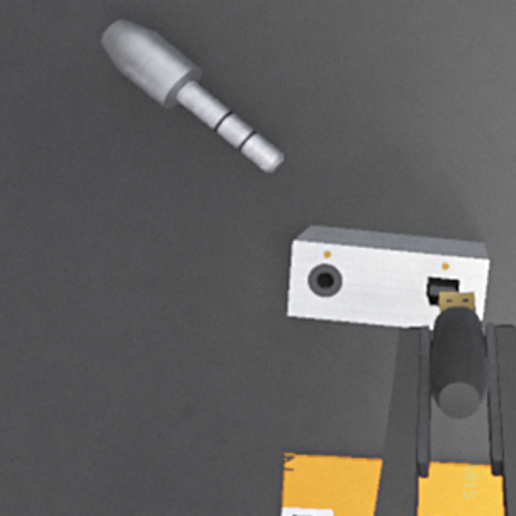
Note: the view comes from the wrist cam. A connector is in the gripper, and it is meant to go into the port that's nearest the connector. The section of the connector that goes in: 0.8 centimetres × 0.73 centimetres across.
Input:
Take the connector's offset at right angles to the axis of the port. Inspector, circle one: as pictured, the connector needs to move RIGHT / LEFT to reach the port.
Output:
Left
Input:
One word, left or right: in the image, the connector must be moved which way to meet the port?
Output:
left
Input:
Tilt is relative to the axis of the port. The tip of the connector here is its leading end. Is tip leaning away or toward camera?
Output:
toward
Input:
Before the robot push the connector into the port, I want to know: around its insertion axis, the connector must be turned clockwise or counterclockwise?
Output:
Clockwise
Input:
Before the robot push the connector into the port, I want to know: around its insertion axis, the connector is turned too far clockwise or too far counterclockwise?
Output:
Too far counterclockwise
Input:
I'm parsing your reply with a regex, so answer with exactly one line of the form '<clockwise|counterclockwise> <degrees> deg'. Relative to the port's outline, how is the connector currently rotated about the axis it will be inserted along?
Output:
counterclockwise 7 deg
